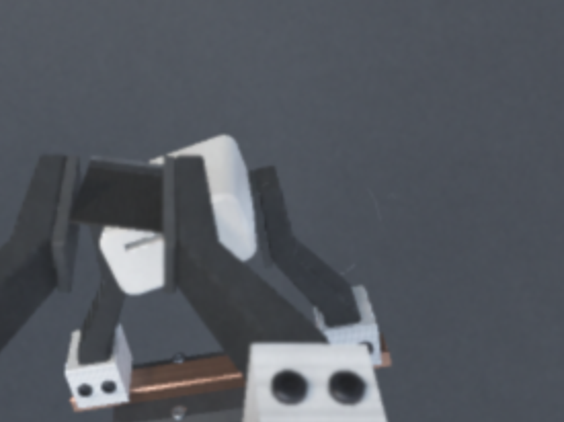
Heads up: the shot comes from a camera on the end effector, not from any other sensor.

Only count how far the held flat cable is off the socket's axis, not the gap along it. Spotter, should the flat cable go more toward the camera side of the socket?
No

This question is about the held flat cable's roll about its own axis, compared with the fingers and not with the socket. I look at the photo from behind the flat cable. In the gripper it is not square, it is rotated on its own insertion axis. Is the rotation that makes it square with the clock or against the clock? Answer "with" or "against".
against

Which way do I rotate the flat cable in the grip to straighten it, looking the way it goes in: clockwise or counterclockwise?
counterclockwise

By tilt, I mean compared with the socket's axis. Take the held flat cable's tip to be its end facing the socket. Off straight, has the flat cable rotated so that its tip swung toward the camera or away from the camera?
Away from the camera

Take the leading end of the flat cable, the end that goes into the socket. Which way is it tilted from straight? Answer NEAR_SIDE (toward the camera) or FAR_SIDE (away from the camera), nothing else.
FAR_SIDE

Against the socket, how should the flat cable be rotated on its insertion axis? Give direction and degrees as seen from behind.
Anticlockwise 30°

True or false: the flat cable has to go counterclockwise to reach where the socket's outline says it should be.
True.

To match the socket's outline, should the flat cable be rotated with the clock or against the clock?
against

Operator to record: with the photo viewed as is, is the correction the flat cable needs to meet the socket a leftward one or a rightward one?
Rightward

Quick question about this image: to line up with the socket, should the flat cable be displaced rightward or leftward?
It should be displaced rightward.

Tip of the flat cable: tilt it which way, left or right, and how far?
2° to the right
